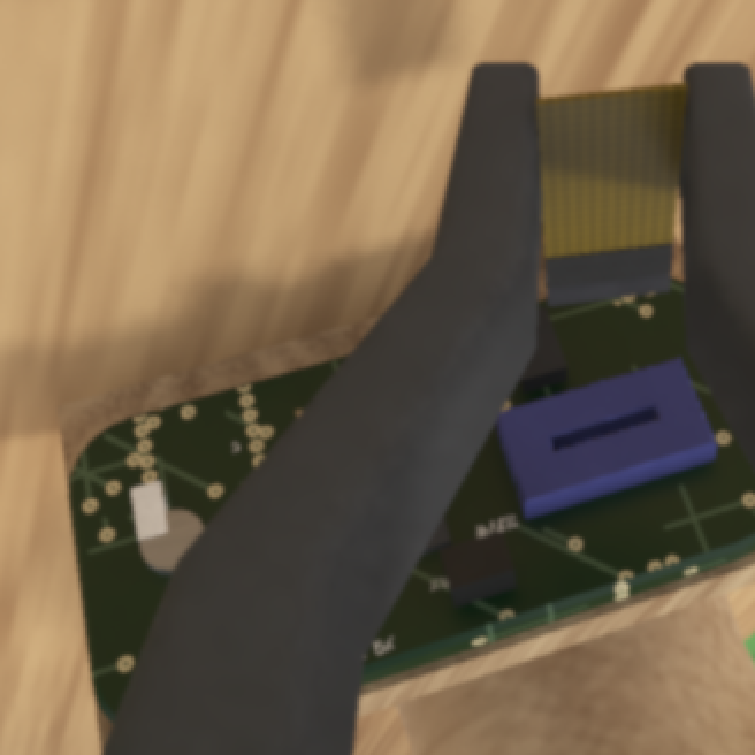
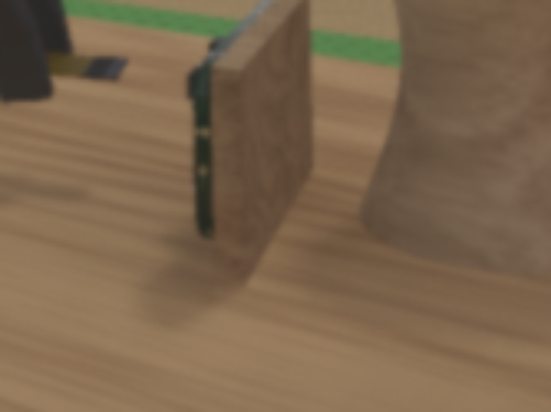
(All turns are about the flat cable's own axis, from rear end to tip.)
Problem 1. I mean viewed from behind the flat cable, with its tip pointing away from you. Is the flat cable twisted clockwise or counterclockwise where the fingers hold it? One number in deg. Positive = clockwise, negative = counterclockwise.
-8
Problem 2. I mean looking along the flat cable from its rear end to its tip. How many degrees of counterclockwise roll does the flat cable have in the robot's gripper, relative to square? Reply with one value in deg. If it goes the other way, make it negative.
8
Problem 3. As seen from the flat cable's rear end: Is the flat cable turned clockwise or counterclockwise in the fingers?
counterclockwise
